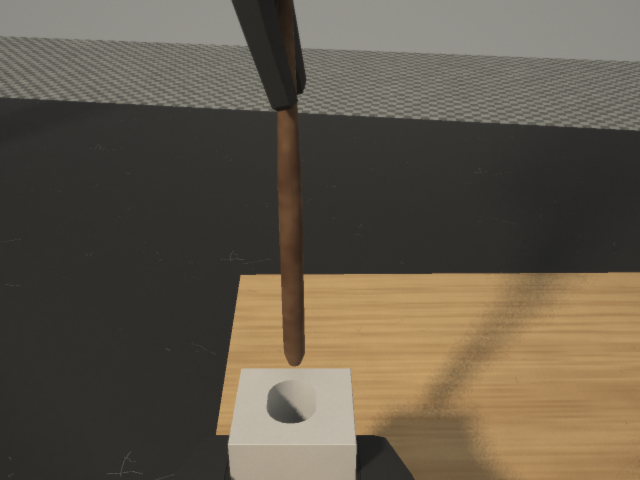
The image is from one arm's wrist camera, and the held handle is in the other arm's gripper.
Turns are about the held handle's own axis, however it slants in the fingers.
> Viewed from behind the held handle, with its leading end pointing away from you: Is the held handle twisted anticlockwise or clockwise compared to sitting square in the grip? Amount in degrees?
anticlockwise, 12.8°

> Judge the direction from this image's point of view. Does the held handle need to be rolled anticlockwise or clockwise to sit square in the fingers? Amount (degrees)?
clockwise, 12.8°

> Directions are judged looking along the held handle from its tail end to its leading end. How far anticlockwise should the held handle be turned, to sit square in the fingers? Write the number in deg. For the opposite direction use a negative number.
-12.8
